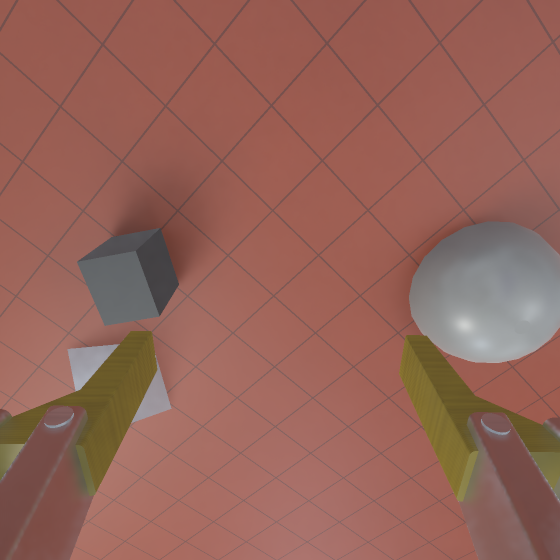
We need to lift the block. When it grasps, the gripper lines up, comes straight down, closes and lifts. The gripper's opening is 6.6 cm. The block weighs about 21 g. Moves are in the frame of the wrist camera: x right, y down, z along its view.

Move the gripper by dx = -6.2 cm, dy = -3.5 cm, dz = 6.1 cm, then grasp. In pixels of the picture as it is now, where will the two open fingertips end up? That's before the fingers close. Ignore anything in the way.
(58, 242) and (211, 244)

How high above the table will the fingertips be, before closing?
1.5 cm

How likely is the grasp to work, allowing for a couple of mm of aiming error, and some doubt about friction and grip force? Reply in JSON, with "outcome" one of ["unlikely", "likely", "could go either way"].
{"outcome": "likely"}
